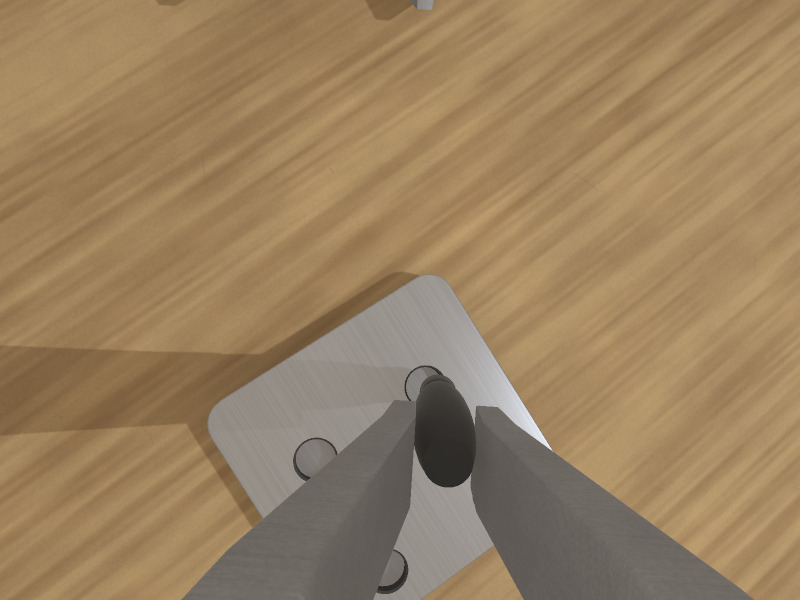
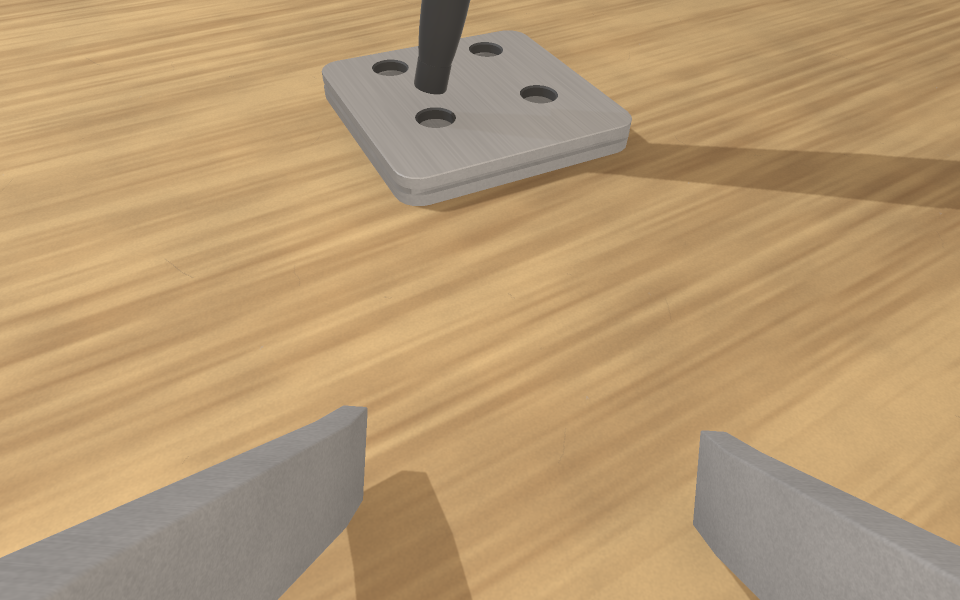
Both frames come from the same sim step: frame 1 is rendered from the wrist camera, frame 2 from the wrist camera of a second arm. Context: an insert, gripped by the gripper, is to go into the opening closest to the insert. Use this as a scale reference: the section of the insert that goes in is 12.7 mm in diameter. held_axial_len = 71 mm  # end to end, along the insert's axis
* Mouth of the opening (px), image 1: [425, 386]
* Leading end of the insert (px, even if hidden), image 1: [437, 392]
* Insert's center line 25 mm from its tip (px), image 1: [440, 410]
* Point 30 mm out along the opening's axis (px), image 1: [443, 395]
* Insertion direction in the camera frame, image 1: [-0.15, 0.07, 0.99]
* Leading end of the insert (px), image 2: [430, 87]
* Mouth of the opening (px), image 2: [435, 117]
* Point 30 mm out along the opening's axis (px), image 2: [434, 41]
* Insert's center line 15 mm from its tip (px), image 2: [437, 47]
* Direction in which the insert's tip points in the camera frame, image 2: [-0.22, 0.76, 0.61]
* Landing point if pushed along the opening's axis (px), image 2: [430, 116]
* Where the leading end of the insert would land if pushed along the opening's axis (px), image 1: [430, 388]

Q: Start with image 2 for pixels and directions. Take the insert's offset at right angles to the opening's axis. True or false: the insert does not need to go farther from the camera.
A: True

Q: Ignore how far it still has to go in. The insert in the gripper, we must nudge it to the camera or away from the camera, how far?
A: To the camera, 1 mm.

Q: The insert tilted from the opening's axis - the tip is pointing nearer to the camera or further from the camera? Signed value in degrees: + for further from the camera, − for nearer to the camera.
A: -5

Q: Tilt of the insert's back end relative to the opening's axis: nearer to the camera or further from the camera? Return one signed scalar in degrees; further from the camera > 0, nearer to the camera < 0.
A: 5

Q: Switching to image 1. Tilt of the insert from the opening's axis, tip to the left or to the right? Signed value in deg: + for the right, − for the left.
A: 10
